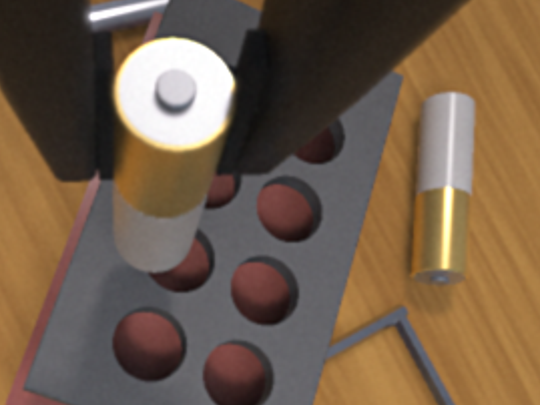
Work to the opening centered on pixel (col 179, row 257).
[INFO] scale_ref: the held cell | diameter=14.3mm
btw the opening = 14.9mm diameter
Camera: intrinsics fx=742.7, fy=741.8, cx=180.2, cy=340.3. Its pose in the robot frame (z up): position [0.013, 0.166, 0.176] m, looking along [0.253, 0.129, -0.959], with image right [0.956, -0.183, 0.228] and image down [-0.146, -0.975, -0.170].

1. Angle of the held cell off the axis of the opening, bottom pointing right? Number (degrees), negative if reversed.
8
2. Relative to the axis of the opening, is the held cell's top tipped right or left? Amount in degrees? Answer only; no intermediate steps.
Left, 8°
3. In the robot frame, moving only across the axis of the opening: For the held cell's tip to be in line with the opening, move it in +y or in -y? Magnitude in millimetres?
-y, 1 mm
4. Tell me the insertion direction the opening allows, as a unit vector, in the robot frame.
[0.00, 0.00, -1.00]
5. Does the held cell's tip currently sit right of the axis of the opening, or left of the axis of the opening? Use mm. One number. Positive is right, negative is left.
-8
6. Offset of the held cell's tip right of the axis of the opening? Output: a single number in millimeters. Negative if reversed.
-8
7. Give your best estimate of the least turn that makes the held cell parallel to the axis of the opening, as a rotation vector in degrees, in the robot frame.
[3, 8, 0]
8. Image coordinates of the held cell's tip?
(153, 235)
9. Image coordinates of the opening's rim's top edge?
(179, 221)
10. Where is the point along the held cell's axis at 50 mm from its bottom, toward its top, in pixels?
(175, 92)
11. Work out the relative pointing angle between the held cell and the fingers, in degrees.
0°
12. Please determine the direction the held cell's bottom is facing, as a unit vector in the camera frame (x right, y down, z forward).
[-0.09, 0.19, 0.98]
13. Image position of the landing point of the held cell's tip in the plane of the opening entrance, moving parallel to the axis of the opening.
(140, 255)
